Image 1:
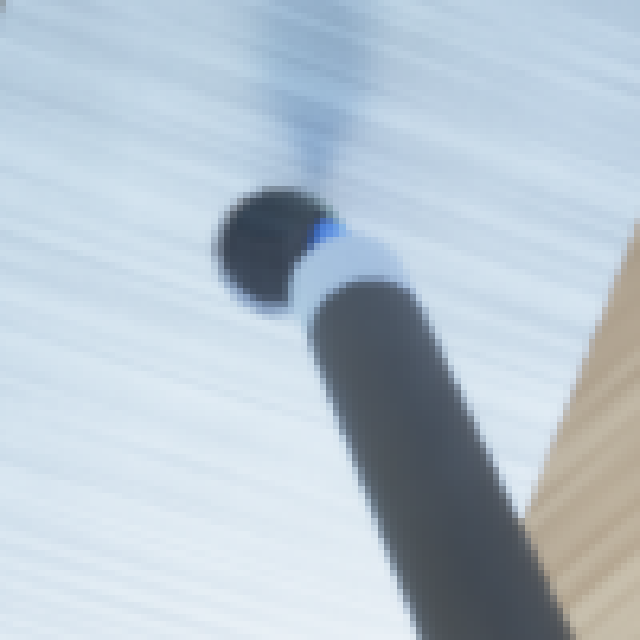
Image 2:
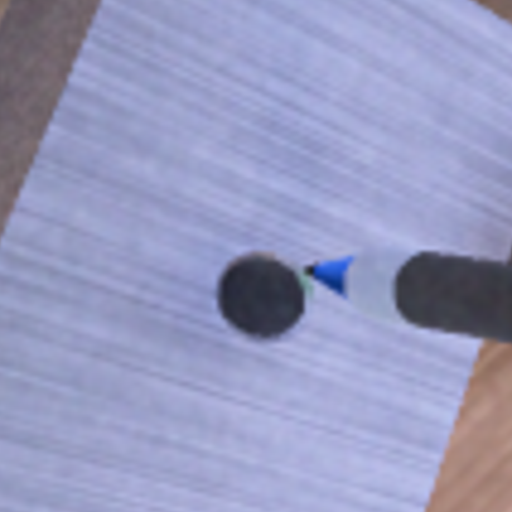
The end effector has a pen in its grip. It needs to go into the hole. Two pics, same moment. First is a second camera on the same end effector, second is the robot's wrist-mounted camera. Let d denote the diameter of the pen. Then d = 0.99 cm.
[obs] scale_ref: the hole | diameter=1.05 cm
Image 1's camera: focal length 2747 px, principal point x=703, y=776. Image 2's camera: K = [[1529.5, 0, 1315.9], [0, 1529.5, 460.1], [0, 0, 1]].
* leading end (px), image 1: x=321, y=220
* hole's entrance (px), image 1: x=281, y=251
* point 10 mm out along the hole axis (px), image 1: x=287, y=286
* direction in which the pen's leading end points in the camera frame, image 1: [-0.27, -0.55, 0.79]
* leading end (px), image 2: x=306, y=270
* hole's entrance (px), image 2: x=266, y=297
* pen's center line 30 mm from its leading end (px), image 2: x=466, y=296
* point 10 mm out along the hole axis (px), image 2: x=310, y=296
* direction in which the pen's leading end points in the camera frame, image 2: [-0.91, -0.15, 0.38]
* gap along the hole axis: 3.0 mm
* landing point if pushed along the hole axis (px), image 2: x=294, y=270
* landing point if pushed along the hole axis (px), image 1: x=319, y=210

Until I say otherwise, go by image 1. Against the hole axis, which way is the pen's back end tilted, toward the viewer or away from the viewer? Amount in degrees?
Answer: away, 8°

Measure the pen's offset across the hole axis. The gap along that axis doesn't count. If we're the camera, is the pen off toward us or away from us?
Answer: toward us

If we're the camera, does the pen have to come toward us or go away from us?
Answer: away from us

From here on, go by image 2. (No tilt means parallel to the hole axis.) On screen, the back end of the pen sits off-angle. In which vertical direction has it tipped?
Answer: Down
